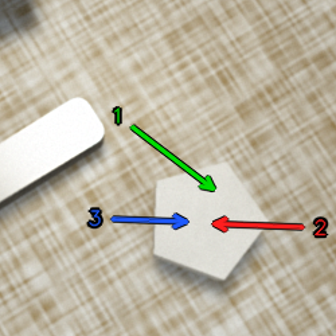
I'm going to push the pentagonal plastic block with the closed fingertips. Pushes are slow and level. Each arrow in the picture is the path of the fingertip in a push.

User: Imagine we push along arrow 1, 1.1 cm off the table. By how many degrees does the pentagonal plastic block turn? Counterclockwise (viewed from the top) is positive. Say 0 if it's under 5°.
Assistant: -21
